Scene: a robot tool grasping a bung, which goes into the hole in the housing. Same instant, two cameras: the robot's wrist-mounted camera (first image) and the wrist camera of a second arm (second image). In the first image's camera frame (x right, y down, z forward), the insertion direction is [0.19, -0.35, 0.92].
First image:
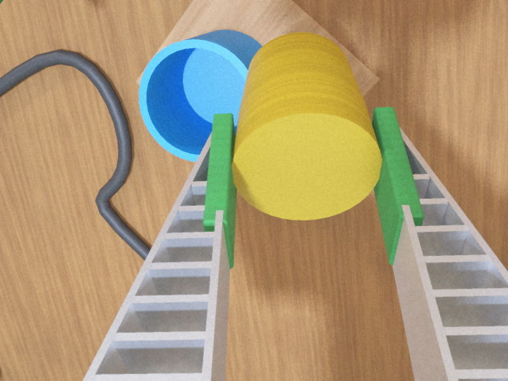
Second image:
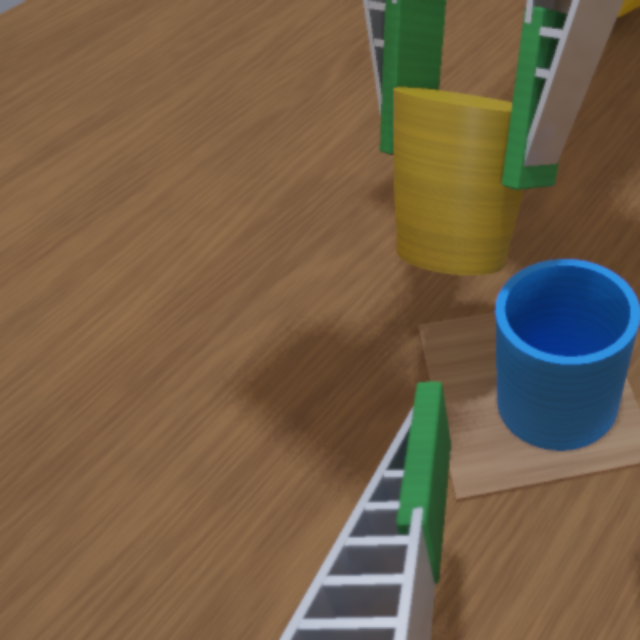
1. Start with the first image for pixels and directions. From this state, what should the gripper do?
Swing the bung's back end 9° to the left and 26° toward the top of the picture, pivoting on its leading end. Move the bung 33.0 mm to the left and 10.1 mm toward the bottom of the picture. Then push it straight in.
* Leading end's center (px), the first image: (298, 78)
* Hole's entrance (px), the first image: (197, 103)
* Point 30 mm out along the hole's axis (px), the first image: (165, 125)
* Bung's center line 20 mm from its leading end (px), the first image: (301, 121)
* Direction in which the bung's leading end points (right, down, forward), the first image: [0.01, -0.72, 0.69]
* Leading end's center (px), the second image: (451, 258)
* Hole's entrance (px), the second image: (567, 308)
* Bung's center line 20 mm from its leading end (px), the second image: (458, 181)
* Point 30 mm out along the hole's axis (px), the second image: (577, 217)
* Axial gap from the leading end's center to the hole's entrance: 7.0 mm
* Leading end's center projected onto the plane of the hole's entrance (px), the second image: (452, 277)
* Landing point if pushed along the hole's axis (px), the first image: (300, 74)
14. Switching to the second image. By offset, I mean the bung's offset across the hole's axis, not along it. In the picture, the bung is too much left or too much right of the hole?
Too much left
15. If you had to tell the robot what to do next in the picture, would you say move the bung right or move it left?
I'd say move it right.
